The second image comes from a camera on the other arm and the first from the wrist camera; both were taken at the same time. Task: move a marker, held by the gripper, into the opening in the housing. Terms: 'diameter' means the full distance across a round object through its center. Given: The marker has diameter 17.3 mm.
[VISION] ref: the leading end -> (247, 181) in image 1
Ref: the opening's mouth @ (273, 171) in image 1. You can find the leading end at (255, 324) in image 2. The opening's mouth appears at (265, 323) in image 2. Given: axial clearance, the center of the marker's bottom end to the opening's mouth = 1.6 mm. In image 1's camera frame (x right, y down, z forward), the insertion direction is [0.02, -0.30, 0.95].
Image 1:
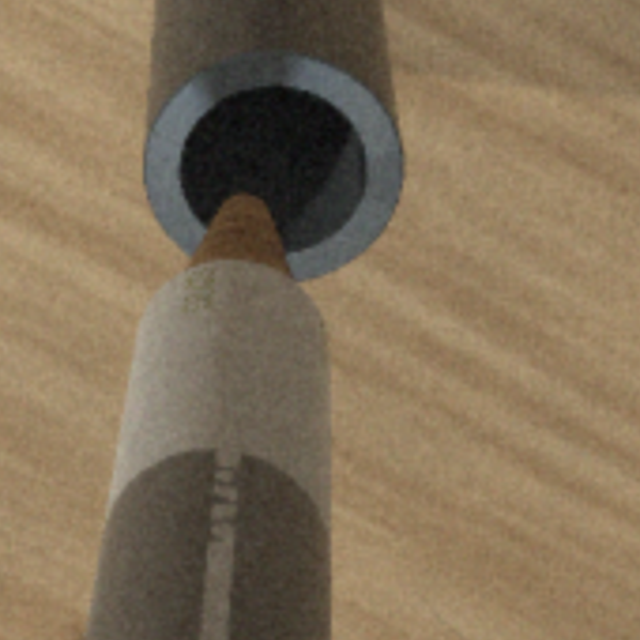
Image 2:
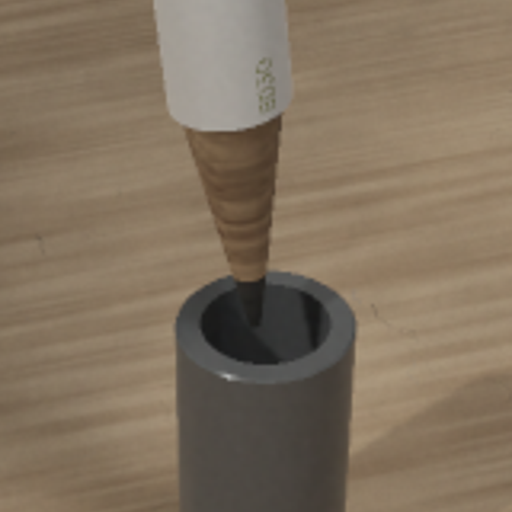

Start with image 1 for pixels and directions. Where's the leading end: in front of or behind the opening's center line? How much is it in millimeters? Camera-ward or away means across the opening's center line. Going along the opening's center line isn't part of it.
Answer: 0.3 mm behind

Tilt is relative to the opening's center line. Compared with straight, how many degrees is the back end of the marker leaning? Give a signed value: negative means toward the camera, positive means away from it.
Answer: -6°

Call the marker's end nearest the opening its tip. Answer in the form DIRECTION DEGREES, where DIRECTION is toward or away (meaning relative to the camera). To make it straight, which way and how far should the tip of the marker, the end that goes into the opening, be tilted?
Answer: toward 6

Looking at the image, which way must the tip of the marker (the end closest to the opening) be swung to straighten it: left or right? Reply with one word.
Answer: left

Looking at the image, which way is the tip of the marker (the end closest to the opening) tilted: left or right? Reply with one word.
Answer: right
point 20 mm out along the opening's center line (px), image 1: (277, 270)
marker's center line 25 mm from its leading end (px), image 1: (238, 286)
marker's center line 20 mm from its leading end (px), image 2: (242, 210)
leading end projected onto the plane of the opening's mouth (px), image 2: (255, 332)
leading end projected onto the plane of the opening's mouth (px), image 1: (247, 173)

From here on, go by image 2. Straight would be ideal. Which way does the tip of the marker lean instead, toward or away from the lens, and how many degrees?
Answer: Toward the lens, 2°
